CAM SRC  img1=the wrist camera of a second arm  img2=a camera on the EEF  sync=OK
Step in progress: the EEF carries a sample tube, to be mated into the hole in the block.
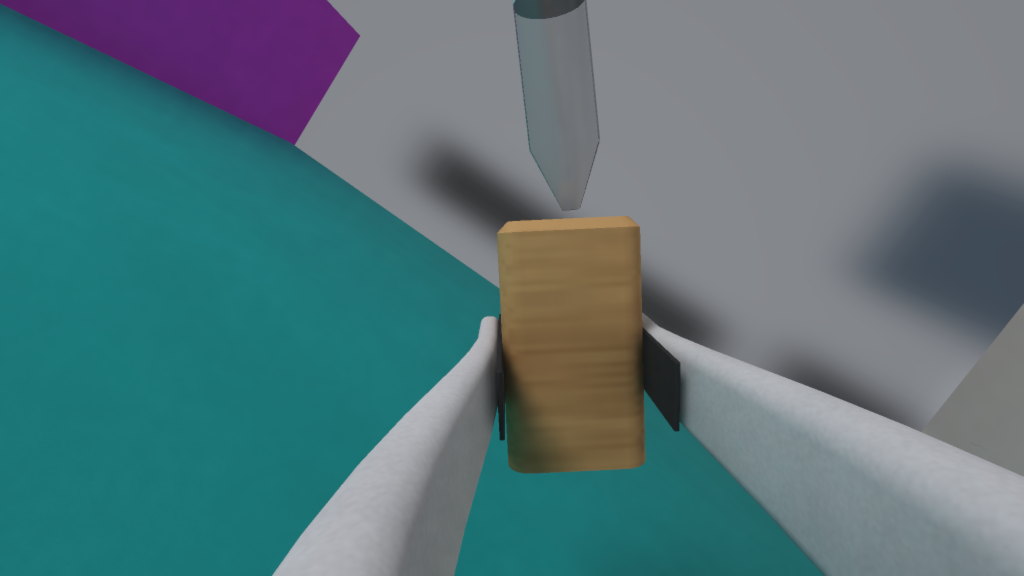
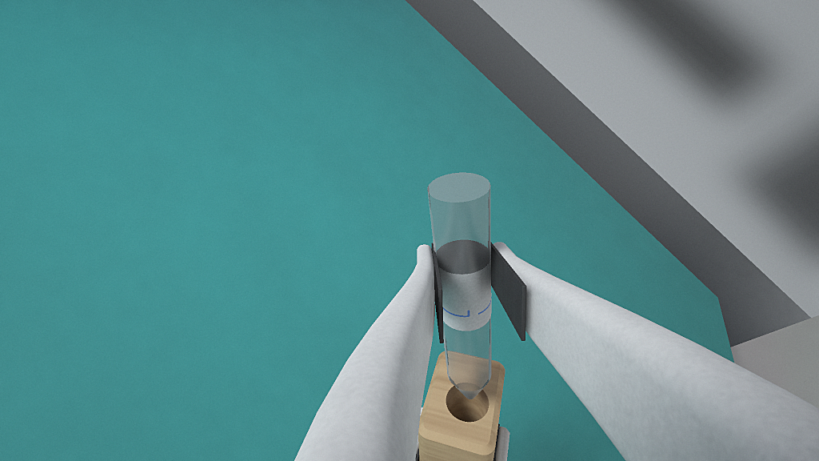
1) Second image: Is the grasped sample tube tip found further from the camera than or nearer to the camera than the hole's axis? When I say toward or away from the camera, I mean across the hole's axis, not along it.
Further

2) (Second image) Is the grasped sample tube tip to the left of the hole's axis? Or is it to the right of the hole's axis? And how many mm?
1.1 mm right

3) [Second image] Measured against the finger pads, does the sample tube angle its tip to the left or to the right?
Right

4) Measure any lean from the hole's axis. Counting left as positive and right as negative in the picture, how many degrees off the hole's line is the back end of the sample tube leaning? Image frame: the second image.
4.3°
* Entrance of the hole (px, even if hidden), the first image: (568, 221)
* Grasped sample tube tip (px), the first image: (571, 209)
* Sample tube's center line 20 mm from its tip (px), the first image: (562, 125)
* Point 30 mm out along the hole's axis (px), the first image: (564, 93)
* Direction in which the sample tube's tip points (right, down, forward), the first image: [0.12, 0.99, 0.11]
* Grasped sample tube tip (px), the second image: (470, 394)
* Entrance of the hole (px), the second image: (467, 401)
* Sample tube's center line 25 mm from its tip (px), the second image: (468, 355)
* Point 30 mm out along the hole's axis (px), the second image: (470, 354)
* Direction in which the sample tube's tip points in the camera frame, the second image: [0.12, 0.82, 0.55]
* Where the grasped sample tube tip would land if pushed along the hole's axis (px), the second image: (470, 398)
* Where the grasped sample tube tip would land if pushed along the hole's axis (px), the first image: (571, 221)

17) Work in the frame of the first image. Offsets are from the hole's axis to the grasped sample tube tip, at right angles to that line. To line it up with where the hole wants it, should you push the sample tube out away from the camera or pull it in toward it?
Pull in

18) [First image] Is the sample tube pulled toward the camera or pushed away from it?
pushed
